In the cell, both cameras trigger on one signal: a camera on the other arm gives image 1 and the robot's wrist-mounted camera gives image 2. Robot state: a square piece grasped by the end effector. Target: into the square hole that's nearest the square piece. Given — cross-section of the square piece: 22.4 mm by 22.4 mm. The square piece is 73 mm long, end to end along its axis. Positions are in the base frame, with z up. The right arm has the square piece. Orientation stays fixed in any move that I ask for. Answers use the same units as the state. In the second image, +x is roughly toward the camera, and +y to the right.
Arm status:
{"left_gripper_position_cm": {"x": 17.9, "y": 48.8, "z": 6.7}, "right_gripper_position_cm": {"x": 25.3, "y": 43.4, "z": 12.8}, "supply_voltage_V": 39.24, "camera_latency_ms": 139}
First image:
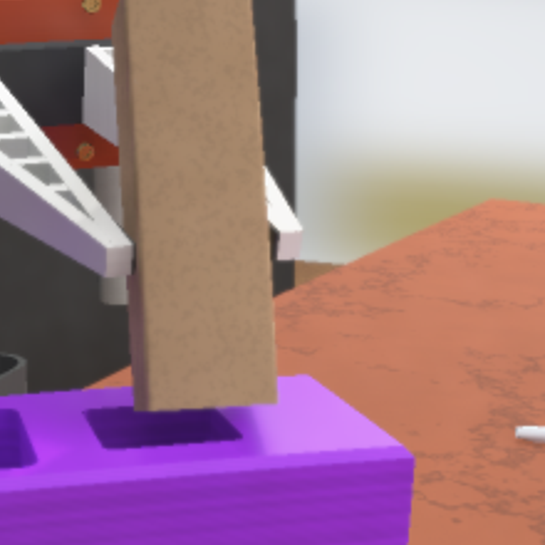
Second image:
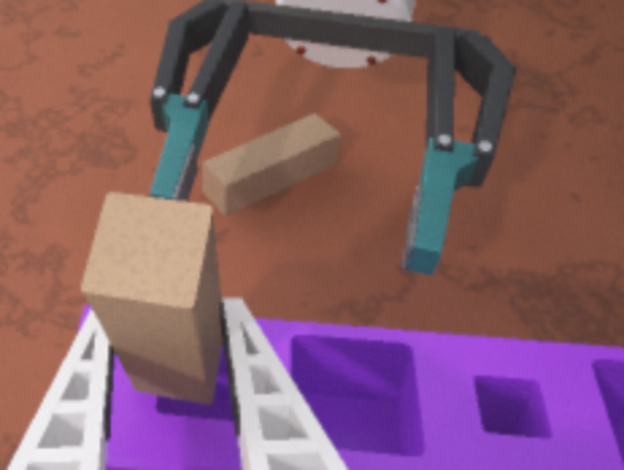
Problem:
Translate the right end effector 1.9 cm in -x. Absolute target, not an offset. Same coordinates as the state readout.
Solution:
{"x": 23.4, "y": 43.4, "z": 12.8}

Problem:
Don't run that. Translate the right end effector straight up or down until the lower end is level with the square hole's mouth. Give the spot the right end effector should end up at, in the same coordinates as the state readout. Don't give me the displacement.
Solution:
{"x": 25.3, "y": 43.4, "z": 12.5}
